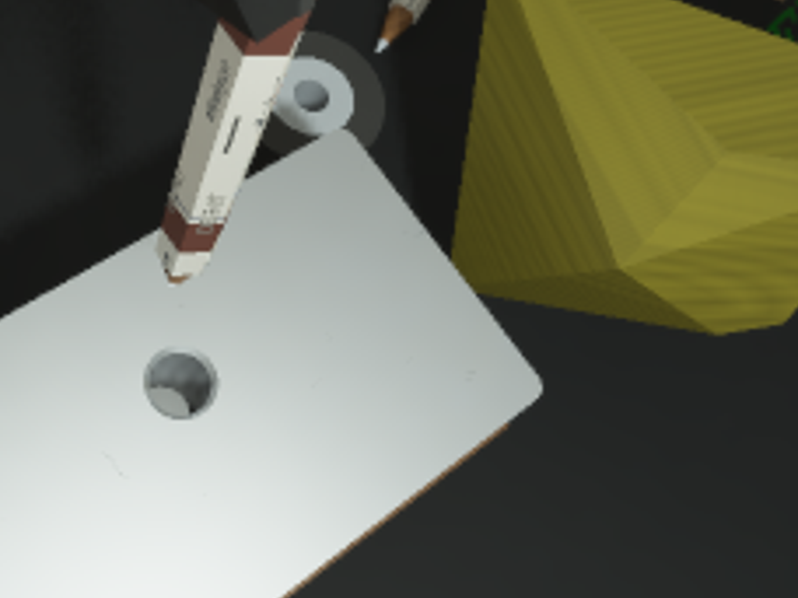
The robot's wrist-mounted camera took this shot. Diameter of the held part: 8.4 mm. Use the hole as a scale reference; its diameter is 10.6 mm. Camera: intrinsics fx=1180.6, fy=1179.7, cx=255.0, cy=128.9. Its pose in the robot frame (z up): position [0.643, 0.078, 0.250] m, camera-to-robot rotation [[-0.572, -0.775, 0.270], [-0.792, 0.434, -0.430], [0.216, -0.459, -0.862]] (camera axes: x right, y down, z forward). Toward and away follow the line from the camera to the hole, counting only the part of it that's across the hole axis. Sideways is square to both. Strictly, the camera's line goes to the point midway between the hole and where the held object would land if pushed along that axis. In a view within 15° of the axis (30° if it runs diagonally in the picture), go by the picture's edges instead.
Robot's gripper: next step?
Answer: Move the held part 8 mm right and 4 mm closer to the camera. Then push it straight in.
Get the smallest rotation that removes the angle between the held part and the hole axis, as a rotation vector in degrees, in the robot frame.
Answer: [3, -1, 0]
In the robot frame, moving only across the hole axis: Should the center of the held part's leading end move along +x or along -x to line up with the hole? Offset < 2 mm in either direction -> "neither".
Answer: -x
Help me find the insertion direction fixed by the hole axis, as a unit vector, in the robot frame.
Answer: [0.00, 0.00, -1.00]
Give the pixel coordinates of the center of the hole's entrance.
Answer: [181, 382]
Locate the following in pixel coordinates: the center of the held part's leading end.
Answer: [173, 284]
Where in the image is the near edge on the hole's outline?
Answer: [166, 410]
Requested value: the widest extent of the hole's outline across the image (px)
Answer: 64 px
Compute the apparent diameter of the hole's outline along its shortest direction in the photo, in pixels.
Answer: 62 px
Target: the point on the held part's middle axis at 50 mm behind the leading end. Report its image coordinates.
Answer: [224, 134]
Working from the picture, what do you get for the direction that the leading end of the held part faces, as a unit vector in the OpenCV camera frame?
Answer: [-0.17, 0.45, 0.88]
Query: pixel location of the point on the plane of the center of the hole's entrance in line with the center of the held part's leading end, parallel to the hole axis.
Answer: [147, 340]
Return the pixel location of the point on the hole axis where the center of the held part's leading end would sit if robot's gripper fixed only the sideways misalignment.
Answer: [211, 331]
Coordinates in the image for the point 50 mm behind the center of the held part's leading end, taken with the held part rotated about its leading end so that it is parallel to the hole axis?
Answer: [242, 129]
